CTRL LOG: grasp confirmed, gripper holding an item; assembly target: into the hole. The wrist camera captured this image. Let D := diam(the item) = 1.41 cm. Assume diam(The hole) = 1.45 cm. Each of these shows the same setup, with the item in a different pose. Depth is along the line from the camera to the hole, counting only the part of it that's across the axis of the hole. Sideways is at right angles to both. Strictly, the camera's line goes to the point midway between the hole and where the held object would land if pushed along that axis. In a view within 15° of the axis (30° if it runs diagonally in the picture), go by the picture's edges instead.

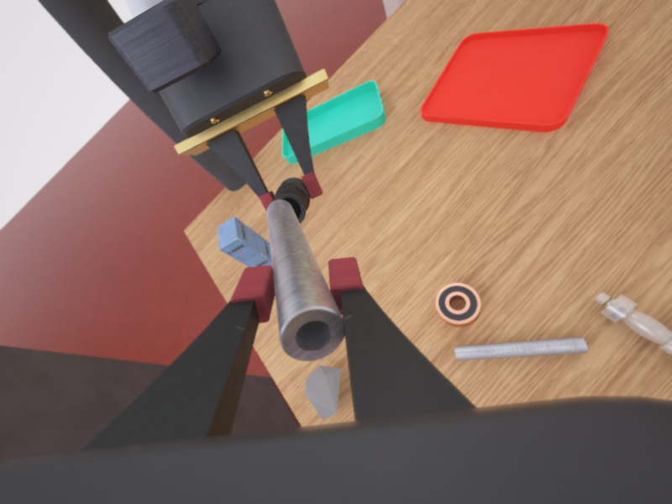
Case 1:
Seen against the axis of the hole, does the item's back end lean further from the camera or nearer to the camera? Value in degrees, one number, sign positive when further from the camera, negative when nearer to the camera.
-5
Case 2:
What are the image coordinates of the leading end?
[280, 212]
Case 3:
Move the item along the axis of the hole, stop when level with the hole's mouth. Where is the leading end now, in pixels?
[282, 207]
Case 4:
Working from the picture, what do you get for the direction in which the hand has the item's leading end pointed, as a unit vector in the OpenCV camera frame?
[-0.24, -0.38, 0.89]
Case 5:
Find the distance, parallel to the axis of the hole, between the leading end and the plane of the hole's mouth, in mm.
11.1 mm

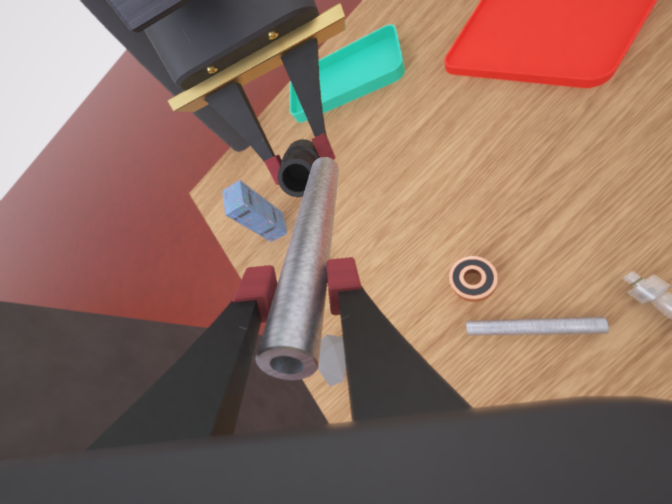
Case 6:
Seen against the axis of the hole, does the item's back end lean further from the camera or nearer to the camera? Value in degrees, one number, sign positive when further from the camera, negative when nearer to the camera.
9
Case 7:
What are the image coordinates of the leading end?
[325, 170]
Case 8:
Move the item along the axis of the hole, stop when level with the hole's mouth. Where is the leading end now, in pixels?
[325, 170]
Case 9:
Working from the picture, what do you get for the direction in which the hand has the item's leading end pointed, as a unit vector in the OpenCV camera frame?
[0.05, -0.64, 0.77]
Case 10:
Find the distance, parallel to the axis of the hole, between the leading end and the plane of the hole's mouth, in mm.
1.3 mm
